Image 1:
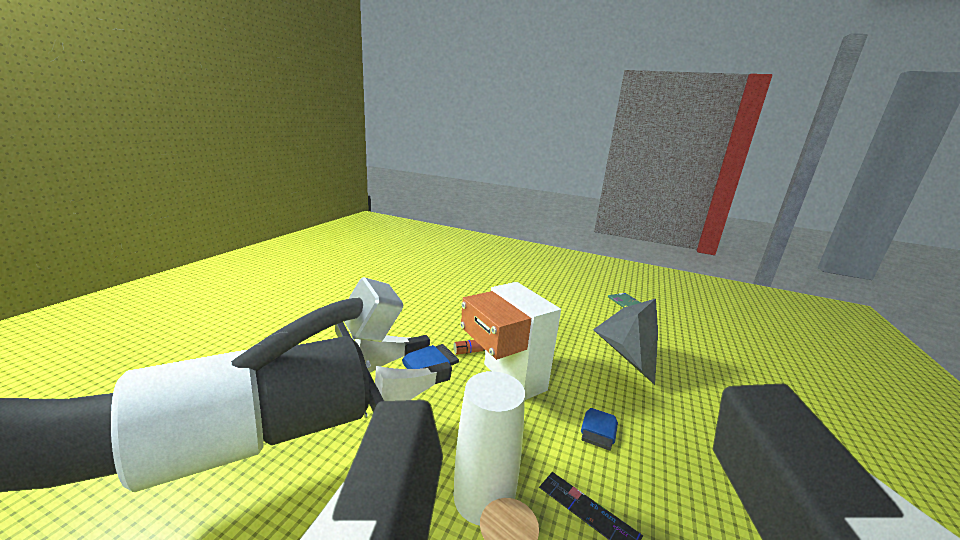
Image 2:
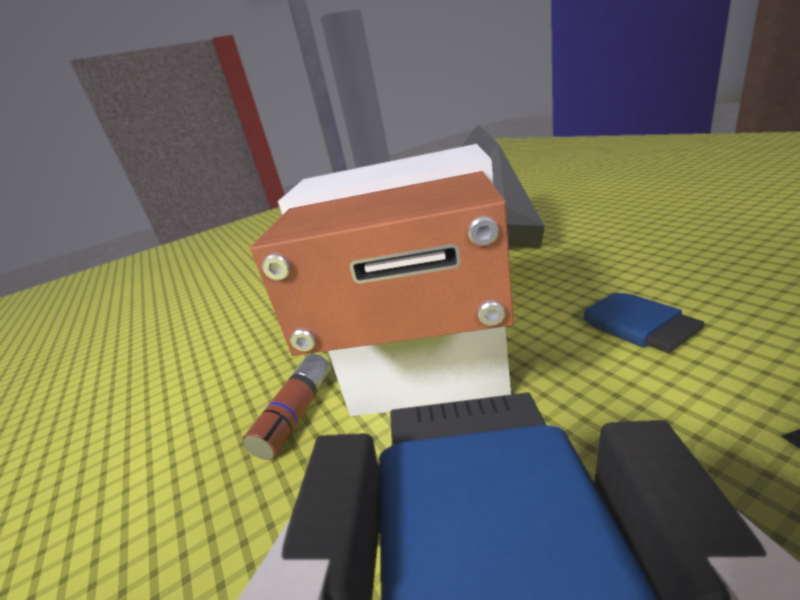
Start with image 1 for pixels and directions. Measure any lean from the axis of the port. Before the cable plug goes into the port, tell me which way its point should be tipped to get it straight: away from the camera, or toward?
Toward
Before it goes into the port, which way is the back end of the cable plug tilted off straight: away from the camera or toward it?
The back end is tilted 4° toward the camera.
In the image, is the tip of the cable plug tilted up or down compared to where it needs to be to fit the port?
up
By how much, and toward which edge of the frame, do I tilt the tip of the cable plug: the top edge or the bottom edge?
3° toward the bottom edge
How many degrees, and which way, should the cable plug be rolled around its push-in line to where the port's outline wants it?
4° counterclockwise.
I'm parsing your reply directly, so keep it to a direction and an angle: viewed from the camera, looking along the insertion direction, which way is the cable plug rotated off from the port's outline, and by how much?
clockwise 4°
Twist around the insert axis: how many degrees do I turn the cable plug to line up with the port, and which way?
4°, counterclockwise
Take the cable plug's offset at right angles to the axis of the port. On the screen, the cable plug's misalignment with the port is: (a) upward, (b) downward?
(b) downward
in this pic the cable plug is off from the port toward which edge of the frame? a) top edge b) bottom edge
b
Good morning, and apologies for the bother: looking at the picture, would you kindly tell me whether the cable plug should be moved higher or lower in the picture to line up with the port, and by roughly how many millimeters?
Higher, by 15.7 mm
